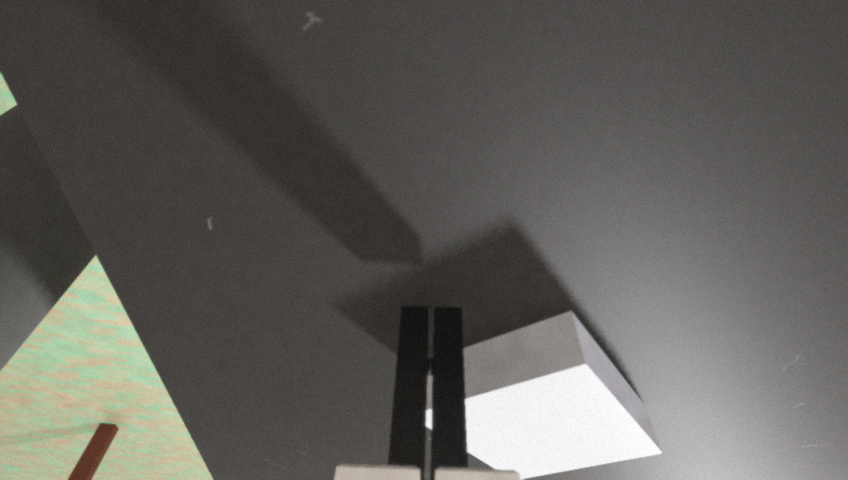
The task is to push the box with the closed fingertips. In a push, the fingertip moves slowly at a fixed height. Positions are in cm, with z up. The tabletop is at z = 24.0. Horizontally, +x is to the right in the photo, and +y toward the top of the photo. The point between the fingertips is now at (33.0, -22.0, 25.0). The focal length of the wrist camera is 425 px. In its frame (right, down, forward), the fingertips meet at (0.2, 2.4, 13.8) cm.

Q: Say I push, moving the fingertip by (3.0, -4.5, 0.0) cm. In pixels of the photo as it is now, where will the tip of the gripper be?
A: (506, 386)

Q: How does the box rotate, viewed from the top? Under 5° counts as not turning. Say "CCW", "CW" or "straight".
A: straight

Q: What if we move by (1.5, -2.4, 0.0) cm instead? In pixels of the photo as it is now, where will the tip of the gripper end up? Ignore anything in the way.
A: (471, 356)
